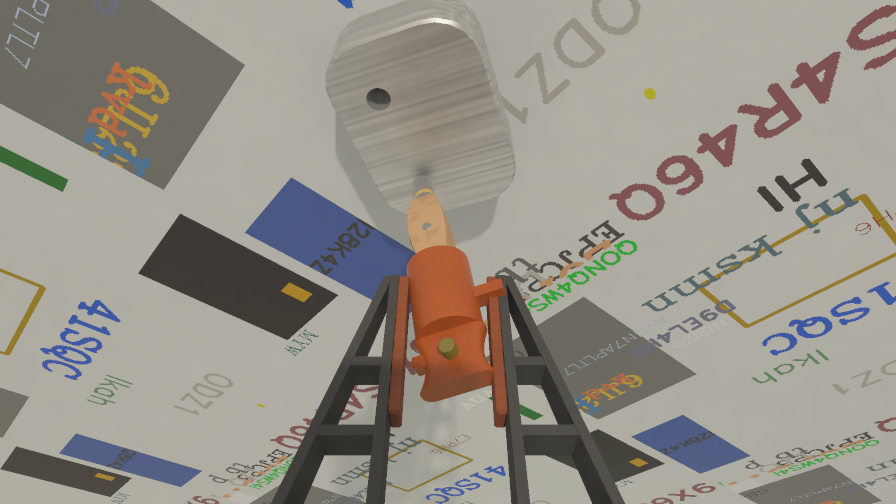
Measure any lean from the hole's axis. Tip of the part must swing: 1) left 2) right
2

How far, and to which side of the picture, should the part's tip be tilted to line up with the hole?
8.5° to the right

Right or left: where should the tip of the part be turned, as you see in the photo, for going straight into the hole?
right

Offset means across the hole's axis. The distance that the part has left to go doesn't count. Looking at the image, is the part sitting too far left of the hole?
No

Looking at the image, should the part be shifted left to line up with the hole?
Yes

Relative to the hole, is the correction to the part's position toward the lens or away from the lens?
Toward the lens
